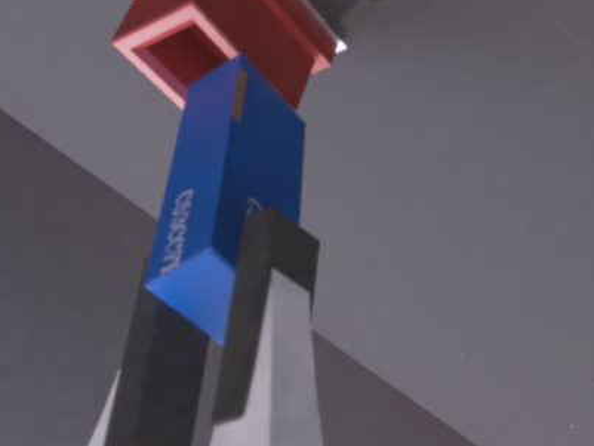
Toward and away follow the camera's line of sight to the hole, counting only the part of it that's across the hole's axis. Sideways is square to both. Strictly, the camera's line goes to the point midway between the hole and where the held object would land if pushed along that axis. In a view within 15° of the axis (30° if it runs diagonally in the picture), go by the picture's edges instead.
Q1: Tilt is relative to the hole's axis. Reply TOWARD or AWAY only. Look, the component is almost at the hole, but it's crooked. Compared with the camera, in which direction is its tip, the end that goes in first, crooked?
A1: AWAY
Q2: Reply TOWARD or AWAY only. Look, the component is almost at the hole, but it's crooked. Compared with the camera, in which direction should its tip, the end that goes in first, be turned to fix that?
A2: TOWARD
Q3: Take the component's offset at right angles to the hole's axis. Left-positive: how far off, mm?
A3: -7.7 mm
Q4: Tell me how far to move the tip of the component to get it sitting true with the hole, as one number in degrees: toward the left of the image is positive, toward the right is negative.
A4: -7°
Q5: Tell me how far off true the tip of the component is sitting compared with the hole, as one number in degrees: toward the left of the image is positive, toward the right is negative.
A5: 7°
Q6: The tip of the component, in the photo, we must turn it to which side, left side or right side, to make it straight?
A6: right
